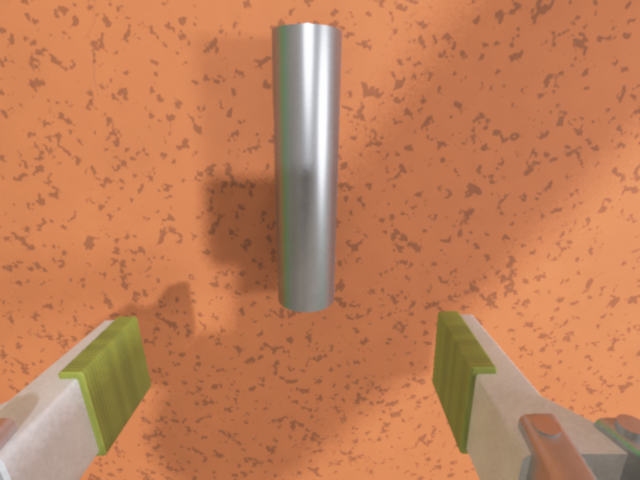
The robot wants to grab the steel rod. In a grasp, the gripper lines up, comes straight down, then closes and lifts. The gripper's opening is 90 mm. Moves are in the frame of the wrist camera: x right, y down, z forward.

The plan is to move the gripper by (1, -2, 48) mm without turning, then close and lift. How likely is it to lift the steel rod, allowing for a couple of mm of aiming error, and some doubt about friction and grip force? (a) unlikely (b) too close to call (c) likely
a

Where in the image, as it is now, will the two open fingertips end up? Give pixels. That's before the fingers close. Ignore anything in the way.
(199, 314) and (402, 310)
